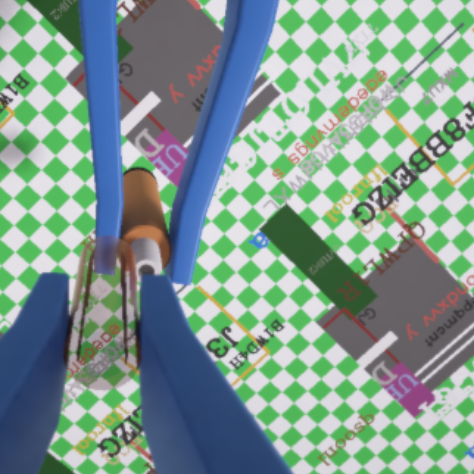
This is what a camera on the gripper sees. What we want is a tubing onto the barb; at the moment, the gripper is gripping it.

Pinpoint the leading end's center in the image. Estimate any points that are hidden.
(107, 261)

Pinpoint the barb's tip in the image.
(146, 272)

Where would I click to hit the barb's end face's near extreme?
(146, 259)

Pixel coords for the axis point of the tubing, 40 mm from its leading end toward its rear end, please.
(103, 341)

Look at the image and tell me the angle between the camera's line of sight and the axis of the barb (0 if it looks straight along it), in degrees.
23 degrees

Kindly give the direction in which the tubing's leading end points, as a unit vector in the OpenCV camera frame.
[0.02, -0.19, 0.98]

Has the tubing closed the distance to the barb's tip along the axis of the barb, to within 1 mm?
no

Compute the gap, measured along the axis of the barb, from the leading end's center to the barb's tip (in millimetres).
7.7 mm

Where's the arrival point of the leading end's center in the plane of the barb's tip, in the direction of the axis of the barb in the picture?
(108, 250)

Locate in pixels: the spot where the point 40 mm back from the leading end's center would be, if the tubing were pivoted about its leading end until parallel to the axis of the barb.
(102, 341)

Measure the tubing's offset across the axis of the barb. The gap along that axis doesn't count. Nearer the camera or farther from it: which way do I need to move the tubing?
Farther from it.

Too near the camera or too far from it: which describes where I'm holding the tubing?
Too near the camera.
